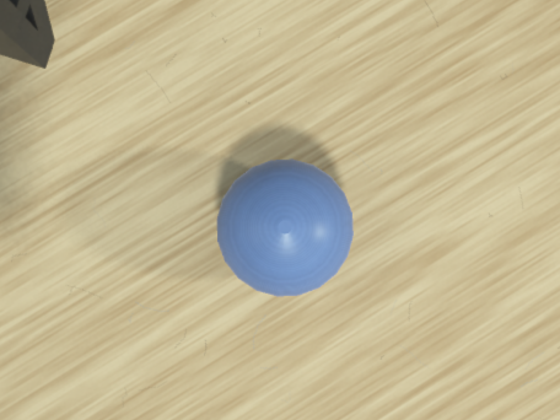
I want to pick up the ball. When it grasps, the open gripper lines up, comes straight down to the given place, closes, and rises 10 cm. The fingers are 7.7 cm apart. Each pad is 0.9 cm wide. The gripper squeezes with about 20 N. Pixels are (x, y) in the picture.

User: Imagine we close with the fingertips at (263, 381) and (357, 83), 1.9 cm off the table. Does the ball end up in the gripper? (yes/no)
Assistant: yes
